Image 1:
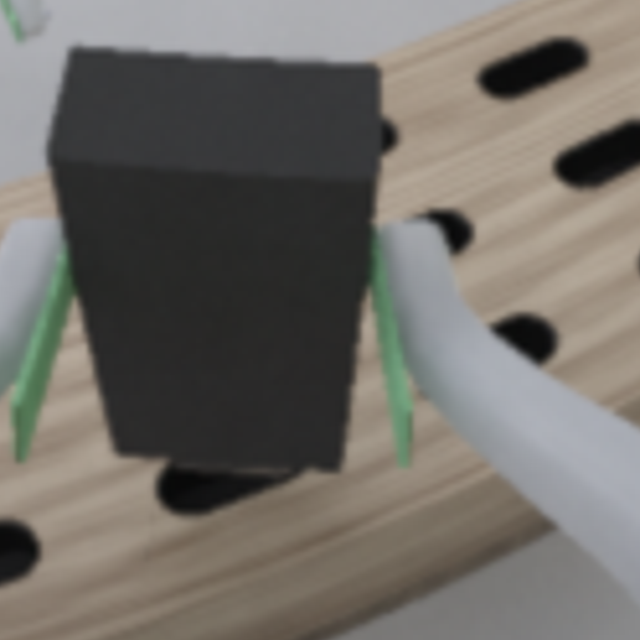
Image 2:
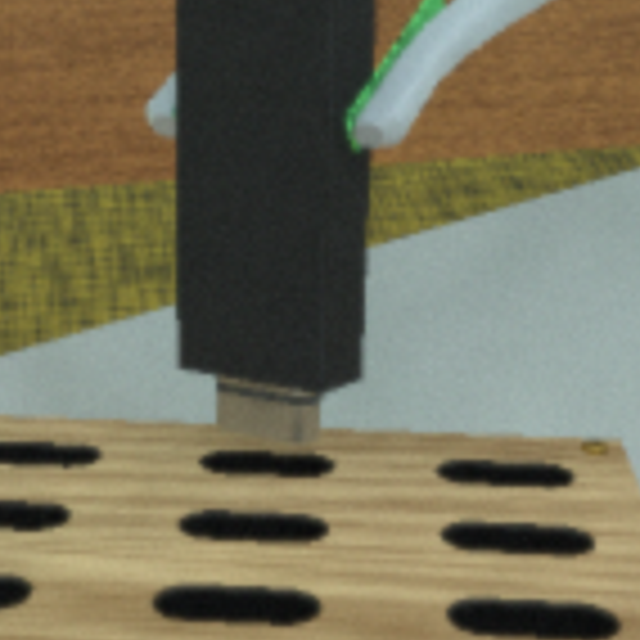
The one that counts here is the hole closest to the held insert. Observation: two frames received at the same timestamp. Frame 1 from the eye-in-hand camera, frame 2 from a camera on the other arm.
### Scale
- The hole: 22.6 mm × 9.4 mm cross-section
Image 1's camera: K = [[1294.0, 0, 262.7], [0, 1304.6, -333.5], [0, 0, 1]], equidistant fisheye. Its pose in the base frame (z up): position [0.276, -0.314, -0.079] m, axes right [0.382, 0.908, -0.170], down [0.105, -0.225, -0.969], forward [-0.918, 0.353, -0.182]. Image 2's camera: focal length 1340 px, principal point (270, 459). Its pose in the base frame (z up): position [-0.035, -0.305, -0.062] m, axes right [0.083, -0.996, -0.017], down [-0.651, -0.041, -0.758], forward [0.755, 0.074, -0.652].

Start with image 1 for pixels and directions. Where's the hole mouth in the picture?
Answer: (235, 468)
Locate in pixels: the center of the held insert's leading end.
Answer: (232, 450)
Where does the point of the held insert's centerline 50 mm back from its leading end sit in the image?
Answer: (224, 272)
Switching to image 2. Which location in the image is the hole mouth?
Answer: (267, 463)
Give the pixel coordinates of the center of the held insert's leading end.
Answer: (267, 432)
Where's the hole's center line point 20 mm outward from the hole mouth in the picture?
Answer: (268, 355)
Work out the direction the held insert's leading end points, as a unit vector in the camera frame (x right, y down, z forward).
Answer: [-0.02, 0.96, 0.29]
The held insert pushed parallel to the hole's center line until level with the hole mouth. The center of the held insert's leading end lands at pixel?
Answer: (267, 463)
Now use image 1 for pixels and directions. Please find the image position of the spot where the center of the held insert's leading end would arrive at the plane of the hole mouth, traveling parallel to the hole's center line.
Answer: (235, 469)
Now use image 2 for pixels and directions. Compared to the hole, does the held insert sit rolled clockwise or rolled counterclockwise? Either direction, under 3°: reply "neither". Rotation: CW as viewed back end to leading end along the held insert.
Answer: clockwise
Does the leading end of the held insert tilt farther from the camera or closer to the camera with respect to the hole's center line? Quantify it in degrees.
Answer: closer, 6°
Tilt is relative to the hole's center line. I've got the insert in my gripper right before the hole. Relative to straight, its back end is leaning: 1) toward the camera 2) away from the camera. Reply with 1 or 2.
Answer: 2
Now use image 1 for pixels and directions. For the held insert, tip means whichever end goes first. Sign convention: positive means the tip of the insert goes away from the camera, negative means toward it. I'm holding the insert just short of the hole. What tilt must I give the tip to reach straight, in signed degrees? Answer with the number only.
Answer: -6
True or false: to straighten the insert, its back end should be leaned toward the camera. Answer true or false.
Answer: false
